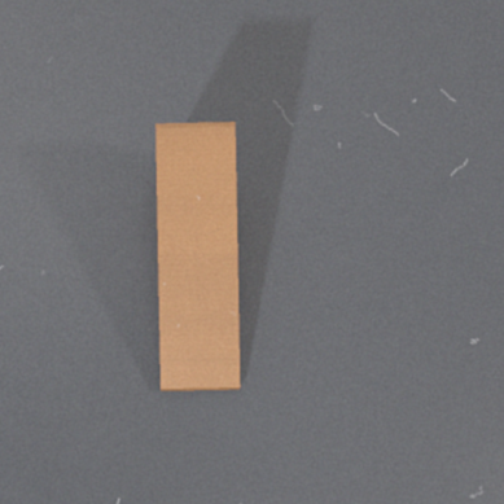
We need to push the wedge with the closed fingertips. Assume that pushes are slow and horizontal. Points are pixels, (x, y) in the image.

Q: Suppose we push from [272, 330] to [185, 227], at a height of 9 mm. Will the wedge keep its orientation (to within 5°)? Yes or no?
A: No
